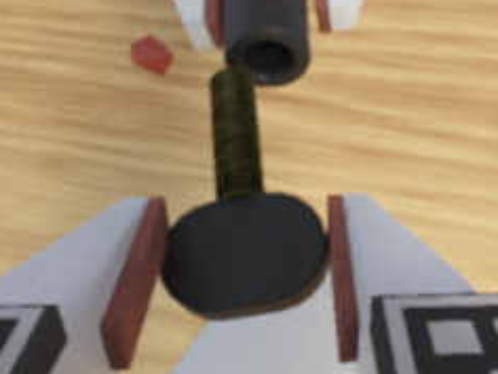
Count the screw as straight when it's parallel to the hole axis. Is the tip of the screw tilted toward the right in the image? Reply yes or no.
no
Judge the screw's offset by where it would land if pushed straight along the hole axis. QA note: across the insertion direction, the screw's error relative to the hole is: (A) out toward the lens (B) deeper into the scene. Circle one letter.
B
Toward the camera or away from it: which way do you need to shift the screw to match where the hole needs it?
Toward
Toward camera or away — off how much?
5 mm away from the camera.
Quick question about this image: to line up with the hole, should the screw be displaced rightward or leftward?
It should be displaced rightward.
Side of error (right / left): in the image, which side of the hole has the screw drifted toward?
Left
